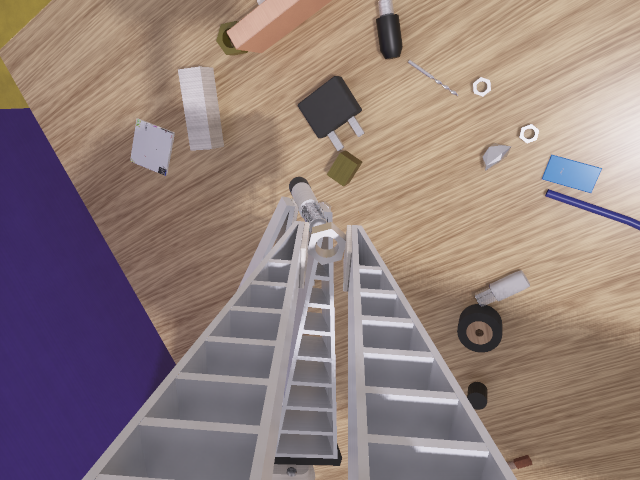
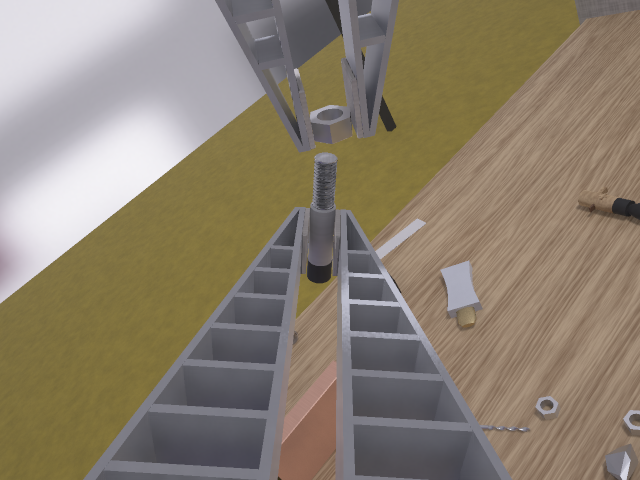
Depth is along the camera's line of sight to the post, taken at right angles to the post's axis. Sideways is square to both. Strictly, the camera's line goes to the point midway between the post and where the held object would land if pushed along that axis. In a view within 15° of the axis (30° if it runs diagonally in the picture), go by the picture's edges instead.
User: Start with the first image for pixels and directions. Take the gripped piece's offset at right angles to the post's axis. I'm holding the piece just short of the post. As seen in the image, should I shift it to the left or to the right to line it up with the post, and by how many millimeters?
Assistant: To the left, 0.8 mm

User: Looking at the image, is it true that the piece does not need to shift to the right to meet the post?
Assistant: Yes

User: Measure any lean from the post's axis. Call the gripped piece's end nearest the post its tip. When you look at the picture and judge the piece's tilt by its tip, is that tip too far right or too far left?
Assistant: The tip is too far right.

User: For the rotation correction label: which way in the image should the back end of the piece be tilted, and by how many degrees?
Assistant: Right, 10.9°

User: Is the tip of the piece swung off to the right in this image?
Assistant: Yes.

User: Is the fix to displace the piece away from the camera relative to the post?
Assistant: No

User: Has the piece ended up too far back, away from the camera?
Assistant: Yes

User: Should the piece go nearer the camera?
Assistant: Yes
